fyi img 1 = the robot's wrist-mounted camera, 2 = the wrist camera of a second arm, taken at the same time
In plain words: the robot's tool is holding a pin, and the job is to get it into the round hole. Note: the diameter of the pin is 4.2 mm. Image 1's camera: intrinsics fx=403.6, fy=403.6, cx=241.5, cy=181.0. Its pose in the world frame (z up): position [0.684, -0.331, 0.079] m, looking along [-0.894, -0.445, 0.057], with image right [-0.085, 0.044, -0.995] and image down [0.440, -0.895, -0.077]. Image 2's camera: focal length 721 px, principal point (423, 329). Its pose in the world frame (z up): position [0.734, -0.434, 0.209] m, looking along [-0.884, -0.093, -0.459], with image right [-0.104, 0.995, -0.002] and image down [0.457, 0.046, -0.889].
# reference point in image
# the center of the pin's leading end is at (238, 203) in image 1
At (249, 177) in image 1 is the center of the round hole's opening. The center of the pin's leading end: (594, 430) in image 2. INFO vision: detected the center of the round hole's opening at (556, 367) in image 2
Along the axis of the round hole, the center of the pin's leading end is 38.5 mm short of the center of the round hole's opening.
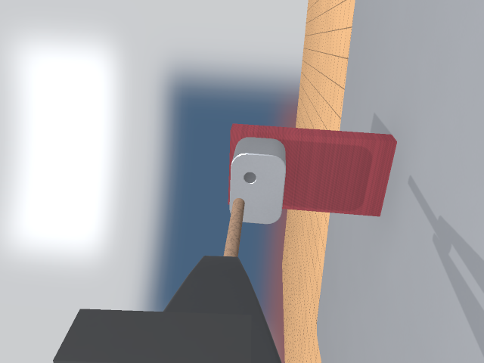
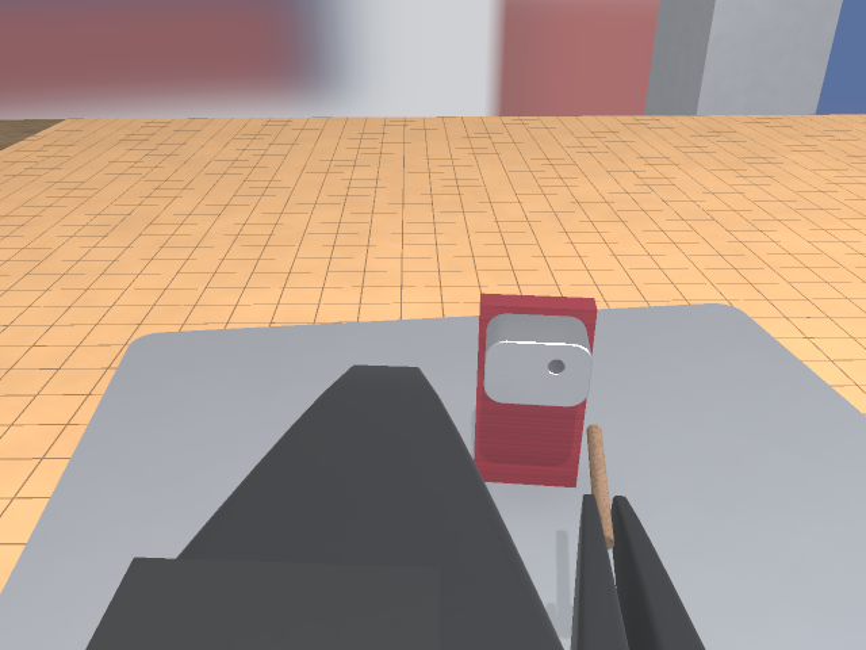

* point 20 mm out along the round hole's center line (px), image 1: (246, 199)
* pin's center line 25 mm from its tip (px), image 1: (232, 246)
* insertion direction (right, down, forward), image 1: [0.08, -0.44, 0.89]
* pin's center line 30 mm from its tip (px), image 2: (600, 500)
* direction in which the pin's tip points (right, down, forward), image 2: [0.15, -0.46, 0.87]
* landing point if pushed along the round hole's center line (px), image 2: (582, 363)
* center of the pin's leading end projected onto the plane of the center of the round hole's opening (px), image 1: (246, 160)
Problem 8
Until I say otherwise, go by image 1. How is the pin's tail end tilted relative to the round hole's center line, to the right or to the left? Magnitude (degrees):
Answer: right, 0.9 degrees
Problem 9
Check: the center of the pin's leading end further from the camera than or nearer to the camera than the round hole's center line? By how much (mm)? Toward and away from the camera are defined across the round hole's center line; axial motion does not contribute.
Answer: nearer, 8.1 mm
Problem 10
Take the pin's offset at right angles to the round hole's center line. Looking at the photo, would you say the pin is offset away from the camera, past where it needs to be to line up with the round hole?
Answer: No
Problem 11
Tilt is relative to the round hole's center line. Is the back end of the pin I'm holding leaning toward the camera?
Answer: No.
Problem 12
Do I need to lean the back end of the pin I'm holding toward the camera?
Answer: Yes.
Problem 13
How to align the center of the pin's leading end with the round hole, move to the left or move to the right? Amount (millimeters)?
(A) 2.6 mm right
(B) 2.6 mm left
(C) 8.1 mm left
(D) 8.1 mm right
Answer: A
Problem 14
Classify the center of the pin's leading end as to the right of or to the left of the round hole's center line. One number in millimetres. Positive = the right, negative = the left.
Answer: -2.6
